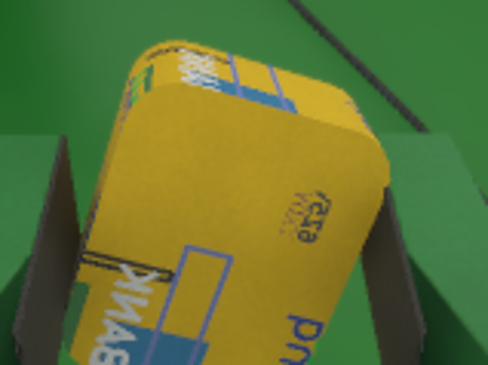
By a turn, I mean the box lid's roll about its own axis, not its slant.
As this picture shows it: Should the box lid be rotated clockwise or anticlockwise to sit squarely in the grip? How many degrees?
18 deg anticlockwise

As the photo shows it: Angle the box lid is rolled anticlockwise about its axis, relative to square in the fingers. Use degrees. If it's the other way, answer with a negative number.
-18
